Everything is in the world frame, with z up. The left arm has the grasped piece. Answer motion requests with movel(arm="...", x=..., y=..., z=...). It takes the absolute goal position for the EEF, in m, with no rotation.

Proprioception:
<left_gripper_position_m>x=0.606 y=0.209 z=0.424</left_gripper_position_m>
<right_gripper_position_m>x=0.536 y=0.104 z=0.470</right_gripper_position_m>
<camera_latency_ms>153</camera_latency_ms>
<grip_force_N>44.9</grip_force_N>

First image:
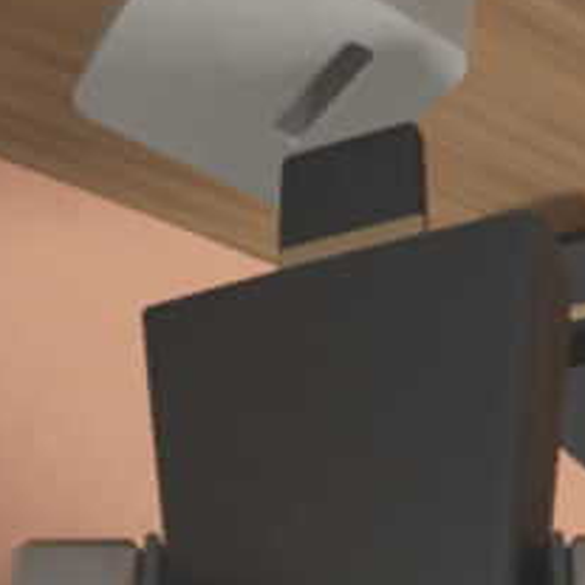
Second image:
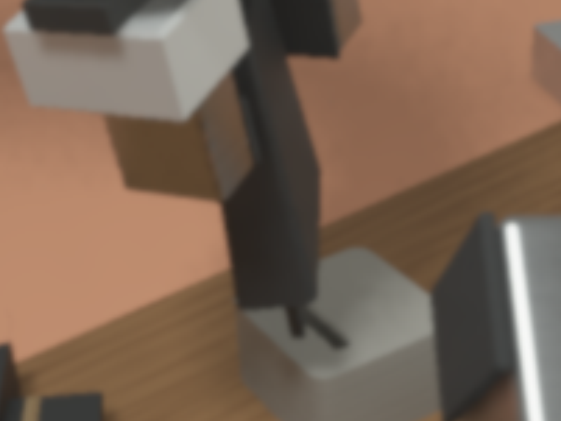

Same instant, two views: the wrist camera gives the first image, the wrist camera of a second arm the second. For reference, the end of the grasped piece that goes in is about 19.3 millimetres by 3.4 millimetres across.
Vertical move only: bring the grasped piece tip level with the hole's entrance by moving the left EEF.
movel(arm="left", x=0.606, y=0.209, z=0.418)

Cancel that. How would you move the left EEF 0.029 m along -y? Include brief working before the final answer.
Now at x=0.606 y=0.209 z=0.424
Move by x=0.000 y=-0.029 z=0.000
x: 0.606 + 0.000 = 0.606
y: 0.209 - 0.029 = 0.180
z: 0.424 + 0.000 = 0.424
Final answer: movel(arm="left", x=0.606, y=0.180, z=0.424)
